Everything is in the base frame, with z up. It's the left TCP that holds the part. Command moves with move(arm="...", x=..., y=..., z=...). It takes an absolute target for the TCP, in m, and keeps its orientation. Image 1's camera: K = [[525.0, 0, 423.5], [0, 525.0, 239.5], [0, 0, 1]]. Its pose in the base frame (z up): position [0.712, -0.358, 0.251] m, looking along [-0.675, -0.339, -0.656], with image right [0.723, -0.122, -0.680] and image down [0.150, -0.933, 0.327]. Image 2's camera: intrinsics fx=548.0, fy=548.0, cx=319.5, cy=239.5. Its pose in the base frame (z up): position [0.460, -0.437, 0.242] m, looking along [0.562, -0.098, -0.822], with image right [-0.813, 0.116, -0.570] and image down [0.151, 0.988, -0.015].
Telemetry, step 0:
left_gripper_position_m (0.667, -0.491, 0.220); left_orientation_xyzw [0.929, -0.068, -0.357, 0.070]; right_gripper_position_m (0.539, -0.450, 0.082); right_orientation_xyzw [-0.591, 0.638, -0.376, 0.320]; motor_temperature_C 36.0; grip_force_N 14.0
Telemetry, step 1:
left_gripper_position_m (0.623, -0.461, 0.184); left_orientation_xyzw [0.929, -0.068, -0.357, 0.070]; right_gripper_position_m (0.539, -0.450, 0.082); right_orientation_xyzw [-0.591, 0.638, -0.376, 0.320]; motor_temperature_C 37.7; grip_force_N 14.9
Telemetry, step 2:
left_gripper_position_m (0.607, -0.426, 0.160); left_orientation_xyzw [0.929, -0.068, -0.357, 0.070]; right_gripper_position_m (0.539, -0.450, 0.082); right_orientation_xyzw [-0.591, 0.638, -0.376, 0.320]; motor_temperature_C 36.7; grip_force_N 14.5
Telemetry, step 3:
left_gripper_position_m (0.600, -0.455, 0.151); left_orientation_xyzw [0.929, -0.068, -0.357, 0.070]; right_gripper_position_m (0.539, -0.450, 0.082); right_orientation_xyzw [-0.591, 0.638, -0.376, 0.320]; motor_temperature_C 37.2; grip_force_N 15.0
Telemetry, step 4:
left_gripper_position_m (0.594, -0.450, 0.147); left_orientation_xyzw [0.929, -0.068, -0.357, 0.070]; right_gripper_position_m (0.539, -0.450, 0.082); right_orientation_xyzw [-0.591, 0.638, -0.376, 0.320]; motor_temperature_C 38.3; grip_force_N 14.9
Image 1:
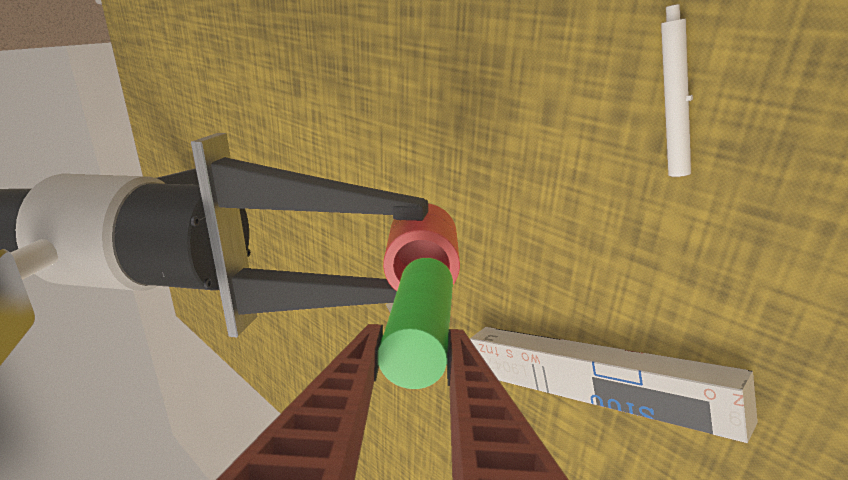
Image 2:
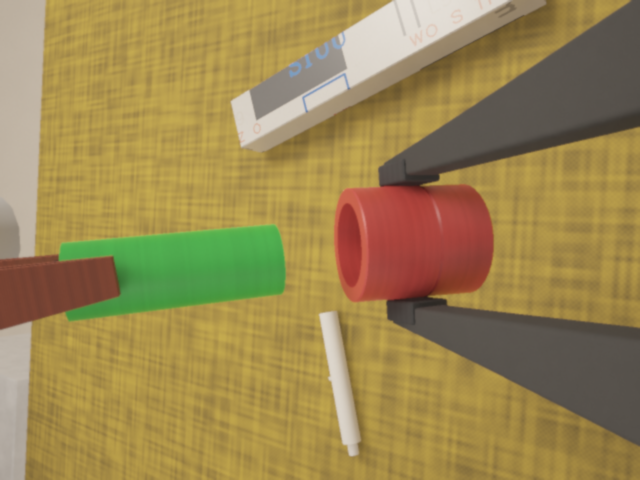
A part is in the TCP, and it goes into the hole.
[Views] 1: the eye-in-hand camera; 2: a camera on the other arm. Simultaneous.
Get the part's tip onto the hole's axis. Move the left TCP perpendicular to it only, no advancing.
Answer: move(arm="left", x=0.592, y=-0.453, z=0.149)
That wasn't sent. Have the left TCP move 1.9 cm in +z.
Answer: move(arm="left", x=0.594, y=-0.450, z=0.166)
